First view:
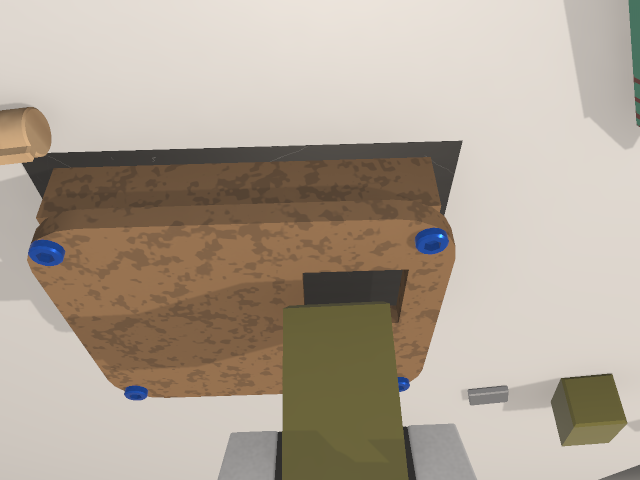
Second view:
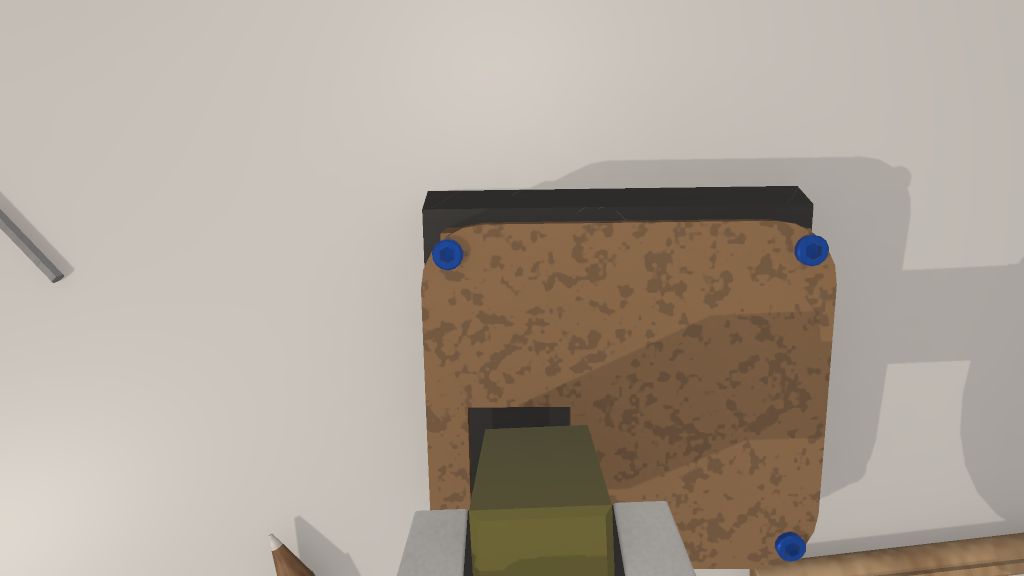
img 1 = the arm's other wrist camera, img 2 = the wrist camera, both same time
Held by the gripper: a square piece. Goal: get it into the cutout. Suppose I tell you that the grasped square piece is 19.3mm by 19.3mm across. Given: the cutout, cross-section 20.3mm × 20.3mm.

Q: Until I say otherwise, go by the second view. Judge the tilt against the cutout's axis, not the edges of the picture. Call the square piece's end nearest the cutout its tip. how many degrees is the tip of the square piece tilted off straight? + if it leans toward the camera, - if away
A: -5°
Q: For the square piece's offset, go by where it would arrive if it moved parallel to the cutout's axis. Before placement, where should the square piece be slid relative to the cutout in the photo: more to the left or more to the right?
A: It should be slid more to the left.
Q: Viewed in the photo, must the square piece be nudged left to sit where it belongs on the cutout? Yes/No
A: Yes
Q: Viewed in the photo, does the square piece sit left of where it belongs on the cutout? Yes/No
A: No
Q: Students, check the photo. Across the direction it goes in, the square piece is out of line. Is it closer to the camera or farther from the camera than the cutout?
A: Farther
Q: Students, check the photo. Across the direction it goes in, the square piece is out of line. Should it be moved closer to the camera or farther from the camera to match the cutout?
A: Closer
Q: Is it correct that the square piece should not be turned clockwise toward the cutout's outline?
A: No
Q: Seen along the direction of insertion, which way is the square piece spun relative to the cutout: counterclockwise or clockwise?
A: It's spun counterclockwise.
